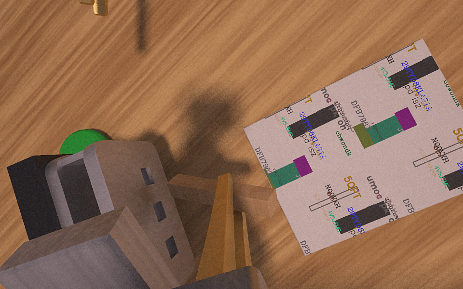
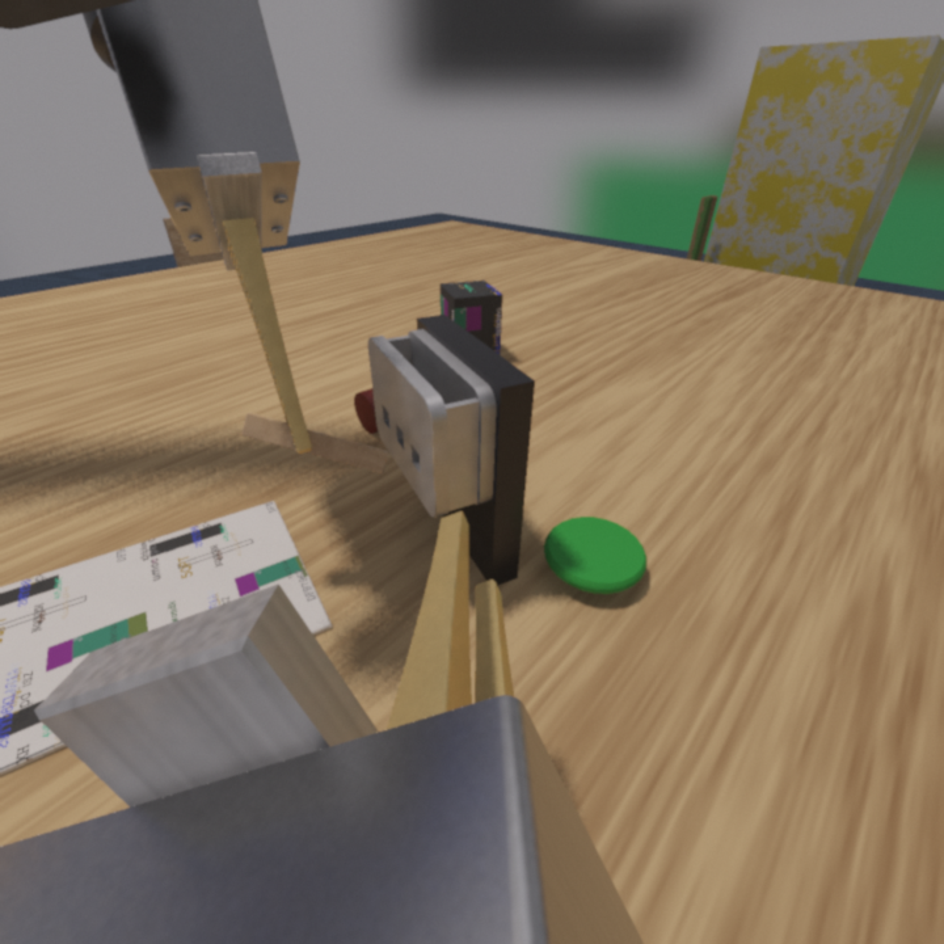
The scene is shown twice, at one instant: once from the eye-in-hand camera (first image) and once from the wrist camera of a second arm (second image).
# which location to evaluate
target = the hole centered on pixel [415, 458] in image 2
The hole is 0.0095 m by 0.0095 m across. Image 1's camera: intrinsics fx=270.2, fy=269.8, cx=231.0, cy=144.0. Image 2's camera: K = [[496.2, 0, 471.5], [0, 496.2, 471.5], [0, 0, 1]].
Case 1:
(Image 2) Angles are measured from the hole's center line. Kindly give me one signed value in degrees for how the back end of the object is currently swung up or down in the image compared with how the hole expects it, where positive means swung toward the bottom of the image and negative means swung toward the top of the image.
-30°
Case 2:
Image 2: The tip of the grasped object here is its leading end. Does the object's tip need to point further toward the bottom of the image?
No
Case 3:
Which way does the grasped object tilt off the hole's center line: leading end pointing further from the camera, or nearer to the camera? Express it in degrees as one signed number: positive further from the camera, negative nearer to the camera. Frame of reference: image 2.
-8
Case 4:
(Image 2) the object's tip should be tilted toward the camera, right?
no
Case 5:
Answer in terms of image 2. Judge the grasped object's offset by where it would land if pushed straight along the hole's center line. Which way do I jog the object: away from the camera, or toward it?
toward
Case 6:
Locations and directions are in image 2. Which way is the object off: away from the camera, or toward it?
away
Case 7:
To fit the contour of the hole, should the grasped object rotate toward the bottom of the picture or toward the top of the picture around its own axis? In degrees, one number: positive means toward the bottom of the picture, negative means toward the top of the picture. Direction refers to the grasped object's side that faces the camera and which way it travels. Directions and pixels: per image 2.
25
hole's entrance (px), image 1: (147, 176)
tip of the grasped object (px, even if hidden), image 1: (174, 185)
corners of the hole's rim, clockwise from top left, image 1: (140, 168), (149, 166), (154, 183), (146, 185)
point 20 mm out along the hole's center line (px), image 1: (181, 163)
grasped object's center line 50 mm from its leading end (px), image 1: (258, 200)
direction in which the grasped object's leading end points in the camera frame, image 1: [-0.85, -0.06, 0.52]
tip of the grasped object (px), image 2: (385, 462)
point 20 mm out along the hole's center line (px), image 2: (369, 470)
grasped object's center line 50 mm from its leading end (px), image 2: (265, 428)
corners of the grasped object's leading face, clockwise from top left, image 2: (388, 452), (388, 454), (383, 472), (382, 470)
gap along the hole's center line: 10.4 mm
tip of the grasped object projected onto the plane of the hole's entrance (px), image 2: (408, 456)
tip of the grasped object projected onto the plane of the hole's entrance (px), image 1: (157, 191)
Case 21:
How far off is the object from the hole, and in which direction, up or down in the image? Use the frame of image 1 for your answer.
9.5 mm down
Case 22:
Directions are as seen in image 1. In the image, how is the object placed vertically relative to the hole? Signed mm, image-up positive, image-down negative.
-9.5 mm
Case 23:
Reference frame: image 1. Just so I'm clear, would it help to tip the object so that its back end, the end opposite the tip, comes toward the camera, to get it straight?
No
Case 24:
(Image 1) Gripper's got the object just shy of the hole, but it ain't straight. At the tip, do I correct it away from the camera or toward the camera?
Toward
